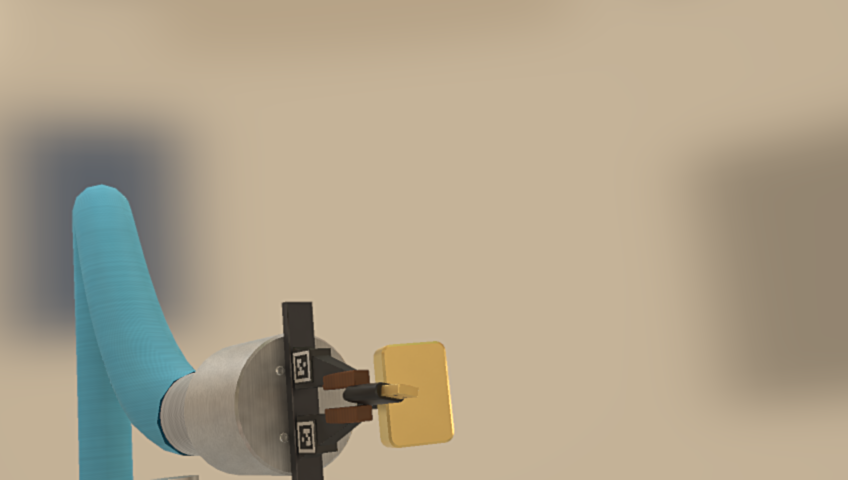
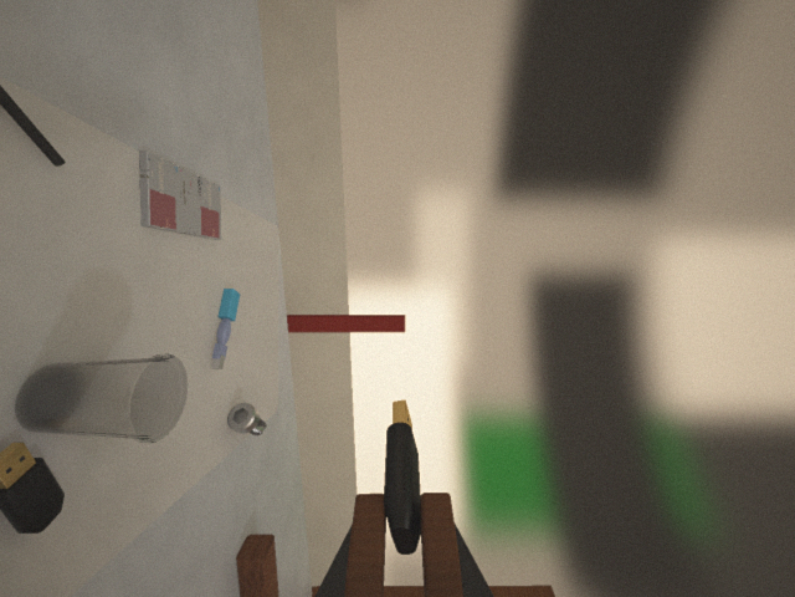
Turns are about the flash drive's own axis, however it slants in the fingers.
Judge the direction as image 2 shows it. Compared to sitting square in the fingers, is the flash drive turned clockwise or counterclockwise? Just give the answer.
counterclockwise
